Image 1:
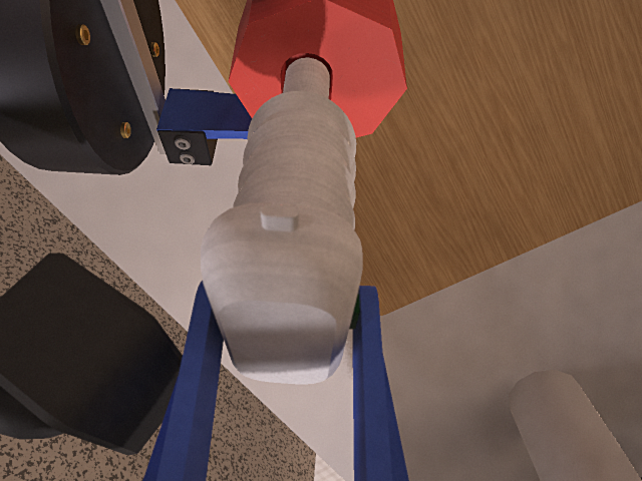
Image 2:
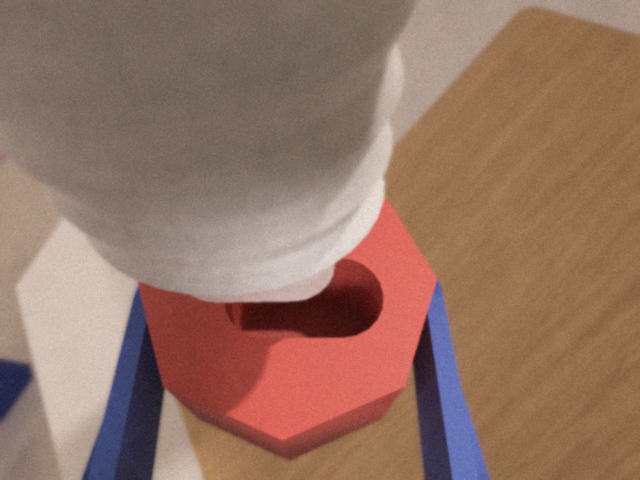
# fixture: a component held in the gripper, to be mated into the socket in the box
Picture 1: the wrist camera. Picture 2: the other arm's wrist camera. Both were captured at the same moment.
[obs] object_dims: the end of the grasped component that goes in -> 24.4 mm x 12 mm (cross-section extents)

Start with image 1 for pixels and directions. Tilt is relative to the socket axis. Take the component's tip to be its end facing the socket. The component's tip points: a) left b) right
b
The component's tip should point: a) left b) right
a
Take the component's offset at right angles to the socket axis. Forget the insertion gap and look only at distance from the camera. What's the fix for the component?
Move it away from the camera.
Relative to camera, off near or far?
Near
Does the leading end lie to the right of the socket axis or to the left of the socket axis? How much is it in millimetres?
0.3 mm right
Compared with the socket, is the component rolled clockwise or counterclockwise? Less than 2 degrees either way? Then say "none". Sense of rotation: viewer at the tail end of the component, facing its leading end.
none
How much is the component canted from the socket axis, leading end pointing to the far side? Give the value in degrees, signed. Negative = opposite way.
2
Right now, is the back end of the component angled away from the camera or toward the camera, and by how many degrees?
Toward the camera, 2 degrees
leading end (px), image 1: [307, 94]
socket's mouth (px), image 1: [306, 93]
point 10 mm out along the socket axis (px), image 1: [305, 116]
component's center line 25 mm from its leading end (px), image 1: [300, 159]
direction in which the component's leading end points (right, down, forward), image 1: [0.07, -0.84, 0.54]
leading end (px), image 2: [257, 268]
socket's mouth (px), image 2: [303, 295]
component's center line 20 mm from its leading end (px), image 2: [233, 193]
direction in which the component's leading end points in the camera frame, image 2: [0.04, 0.49, 0.87]
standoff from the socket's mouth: 9.1 mm
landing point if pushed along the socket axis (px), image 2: [262, 293]
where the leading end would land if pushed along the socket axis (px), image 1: [308, 73]
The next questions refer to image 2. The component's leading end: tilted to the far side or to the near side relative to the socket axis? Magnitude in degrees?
2 degrees to the far side
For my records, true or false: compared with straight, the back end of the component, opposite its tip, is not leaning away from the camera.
True
